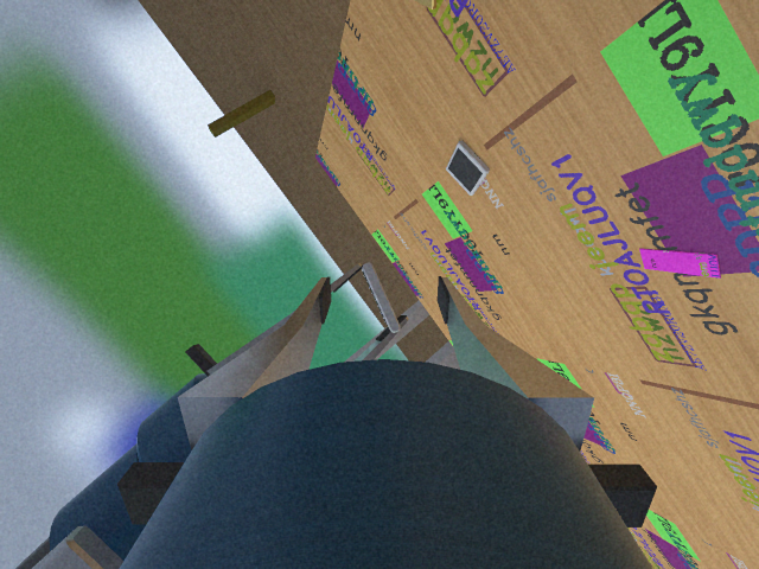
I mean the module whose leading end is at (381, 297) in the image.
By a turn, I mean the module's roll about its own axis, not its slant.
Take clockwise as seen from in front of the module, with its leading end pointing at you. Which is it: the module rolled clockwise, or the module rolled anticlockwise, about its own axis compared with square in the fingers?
Clockwise

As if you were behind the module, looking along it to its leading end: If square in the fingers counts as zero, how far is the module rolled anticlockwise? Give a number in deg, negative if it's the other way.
17
